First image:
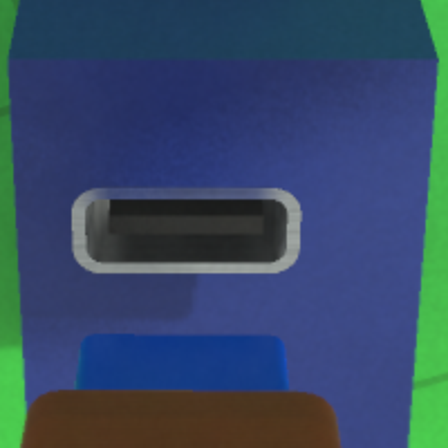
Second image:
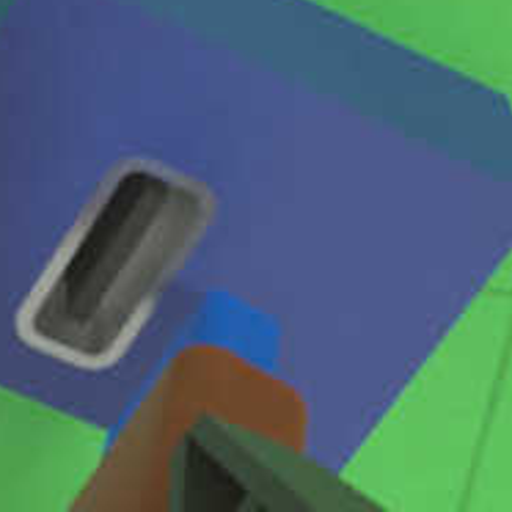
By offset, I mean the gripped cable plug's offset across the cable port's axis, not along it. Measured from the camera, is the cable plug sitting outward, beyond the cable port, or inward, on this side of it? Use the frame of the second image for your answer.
Outward
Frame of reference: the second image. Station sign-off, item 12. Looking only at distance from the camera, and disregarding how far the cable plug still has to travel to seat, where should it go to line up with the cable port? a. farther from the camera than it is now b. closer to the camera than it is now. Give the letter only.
b
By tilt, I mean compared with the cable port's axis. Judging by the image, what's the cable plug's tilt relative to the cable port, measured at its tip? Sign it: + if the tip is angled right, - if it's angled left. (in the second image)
9°
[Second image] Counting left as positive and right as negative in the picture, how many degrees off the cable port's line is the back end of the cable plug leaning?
9°
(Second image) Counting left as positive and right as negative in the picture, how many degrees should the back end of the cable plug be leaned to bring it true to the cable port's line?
-9°
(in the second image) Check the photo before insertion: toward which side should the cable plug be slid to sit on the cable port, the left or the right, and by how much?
The left, 5.4 mm
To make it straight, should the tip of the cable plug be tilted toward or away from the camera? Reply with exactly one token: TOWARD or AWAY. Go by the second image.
TOWARD
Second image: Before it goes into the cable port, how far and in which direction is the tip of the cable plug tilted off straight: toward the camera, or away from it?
5° away from the camera
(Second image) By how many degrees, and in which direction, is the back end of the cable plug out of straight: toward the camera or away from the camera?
5°, toward the camera
